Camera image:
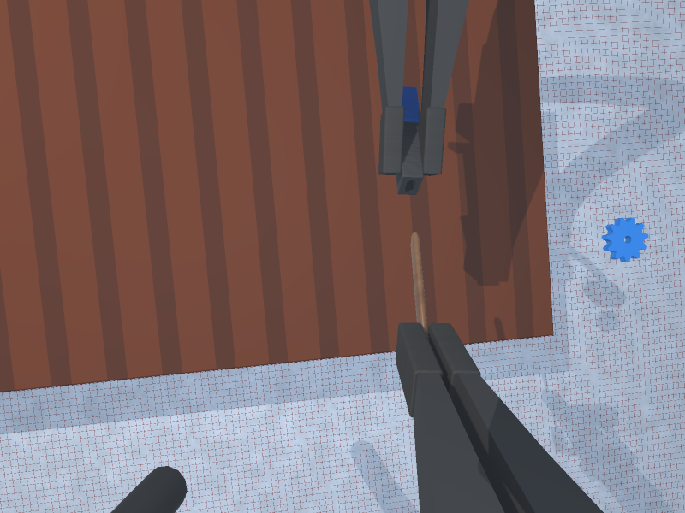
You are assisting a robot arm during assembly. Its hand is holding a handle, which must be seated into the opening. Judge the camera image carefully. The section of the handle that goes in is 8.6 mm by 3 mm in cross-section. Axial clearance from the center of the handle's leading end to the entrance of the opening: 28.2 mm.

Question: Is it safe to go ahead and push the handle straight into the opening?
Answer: Yes. It's lined up and straight, so guide it straight in.

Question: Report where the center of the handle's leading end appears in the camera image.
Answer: [414, 234]

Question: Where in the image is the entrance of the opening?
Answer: [410, 186]

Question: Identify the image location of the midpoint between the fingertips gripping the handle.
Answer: [422, 342]

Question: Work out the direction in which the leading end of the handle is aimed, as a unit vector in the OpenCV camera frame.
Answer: [0.01, -0.92, 0.39]

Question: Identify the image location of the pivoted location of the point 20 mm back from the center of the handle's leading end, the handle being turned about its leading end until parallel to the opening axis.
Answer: [417, 272]

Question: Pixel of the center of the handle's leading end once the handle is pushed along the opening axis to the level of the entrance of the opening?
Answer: [410, 186]

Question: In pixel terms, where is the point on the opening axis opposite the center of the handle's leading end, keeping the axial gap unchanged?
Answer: [414, 234]
